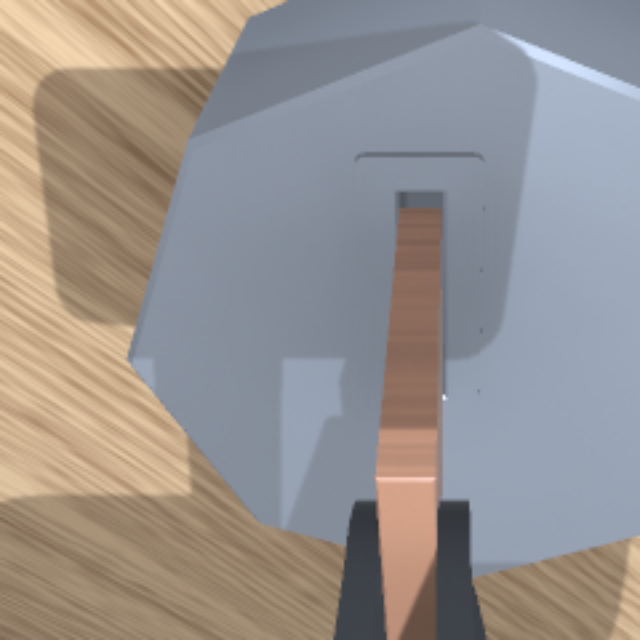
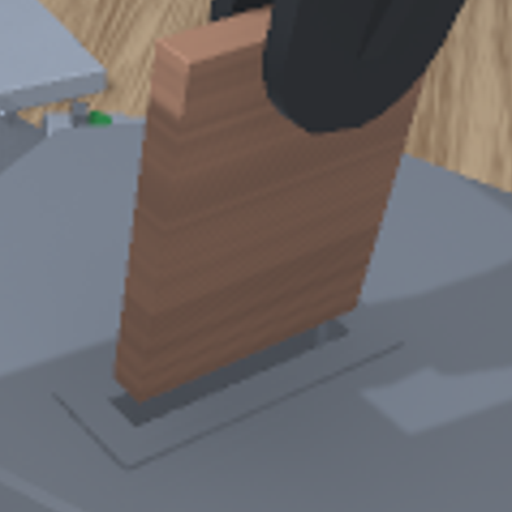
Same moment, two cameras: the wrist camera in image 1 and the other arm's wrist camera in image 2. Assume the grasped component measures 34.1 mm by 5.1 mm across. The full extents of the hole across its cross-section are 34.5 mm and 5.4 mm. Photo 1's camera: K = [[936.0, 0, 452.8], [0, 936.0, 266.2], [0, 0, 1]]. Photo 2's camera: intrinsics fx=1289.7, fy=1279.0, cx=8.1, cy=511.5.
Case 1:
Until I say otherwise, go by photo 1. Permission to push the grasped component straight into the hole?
Yes. It's lined up and straight, so push it straight in.

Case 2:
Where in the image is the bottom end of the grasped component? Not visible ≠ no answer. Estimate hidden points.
(422, 317)

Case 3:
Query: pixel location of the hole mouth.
(422, 303)

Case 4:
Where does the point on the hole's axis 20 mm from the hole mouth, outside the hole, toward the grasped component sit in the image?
(417, 408)

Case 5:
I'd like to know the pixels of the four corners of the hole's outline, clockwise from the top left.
(398, 193), (442, 193), (443, 397), (406, 397)

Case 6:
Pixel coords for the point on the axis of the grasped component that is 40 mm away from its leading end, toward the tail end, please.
(412, 573)

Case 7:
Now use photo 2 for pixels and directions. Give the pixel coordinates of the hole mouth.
(234, 361)

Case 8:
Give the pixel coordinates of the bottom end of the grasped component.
(237, 343)

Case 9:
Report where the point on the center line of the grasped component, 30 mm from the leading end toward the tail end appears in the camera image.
(285, 128)

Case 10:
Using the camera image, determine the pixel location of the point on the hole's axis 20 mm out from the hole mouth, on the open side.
(264, 229)

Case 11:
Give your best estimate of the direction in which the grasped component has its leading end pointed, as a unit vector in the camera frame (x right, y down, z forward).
[-0.03, 0.66, 0.75]

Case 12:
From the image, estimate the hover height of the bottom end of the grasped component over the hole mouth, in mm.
2.9 mm

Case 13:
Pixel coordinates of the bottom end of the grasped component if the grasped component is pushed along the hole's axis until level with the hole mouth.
(233, 361)

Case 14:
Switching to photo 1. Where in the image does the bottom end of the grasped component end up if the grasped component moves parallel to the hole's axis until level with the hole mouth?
(423, 303)

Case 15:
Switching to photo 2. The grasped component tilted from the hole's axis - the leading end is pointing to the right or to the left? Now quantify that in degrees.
0 deg
